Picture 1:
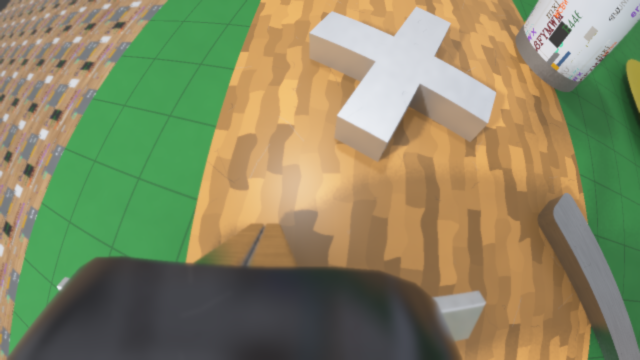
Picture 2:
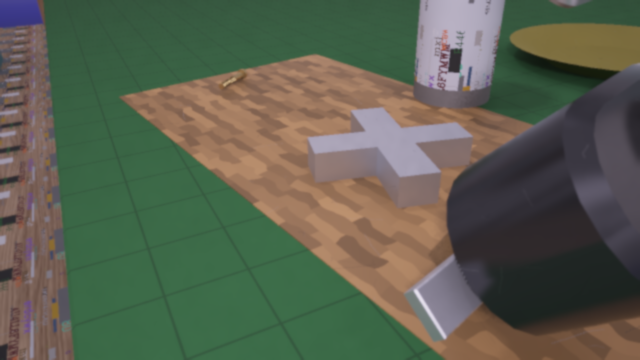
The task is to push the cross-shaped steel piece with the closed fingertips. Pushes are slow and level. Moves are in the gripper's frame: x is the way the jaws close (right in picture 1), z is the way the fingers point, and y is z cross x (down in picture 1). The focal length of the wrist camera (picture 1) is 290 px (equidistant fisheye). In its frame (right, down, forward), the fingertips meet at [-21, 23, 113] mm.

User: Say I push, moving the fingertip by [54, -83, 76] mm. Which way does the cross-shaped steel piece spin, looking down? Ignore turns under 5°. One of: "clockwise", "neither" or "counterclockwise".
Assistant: clockwise
